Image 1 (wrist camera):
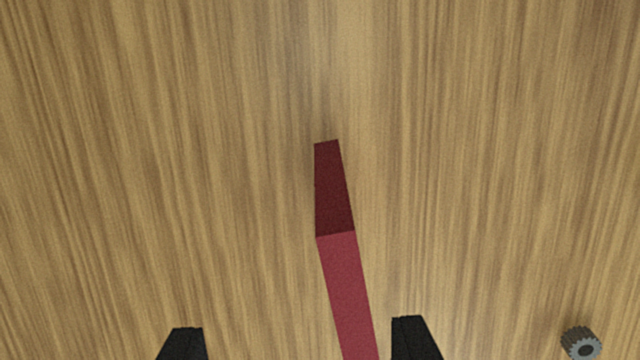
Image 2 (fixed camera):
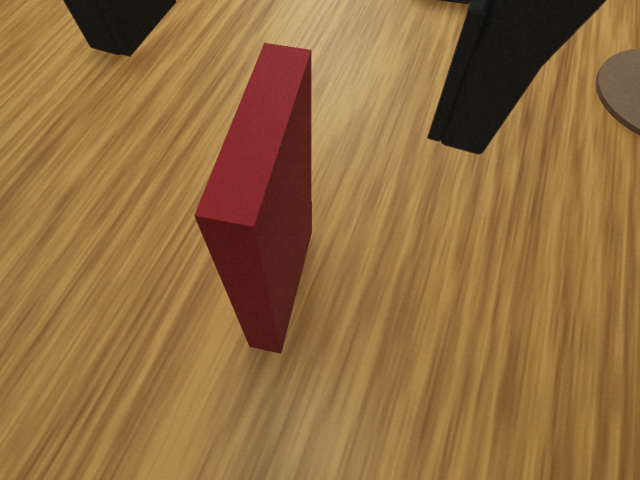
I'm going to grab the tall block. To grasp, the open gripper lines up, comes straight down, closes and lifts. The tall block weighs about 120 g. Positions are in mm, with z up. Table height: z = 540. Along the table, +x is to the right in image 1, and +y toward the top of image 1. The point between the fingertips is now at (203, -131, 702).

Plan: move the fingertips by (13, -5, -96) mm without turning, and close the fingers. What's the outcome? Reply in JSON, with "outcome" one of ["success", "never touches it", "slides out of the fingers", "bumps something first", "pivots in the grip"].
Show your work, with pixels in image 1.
Open fingertips: (274, 220) and (385, 214)
Their height above the table: 65 mm
Way in: clear.
The fingers overlap it by 55 mm from their tips.
Width at the pads: 18 mm
Once gripped, the pads press on it head-on.
Weight: about 120 g
Center of mass: (341, 233), 14 mm horizontally from the middle of where it's gripped
The pads can hold that.
Answer: {"outcome": "success"}

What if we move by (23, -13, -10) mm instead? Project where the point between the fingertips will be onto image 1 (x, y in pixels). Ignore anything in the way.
(366, 351)

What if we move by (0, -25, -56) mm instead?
(303, 298)

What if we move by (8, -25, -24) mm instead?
(322, 348)
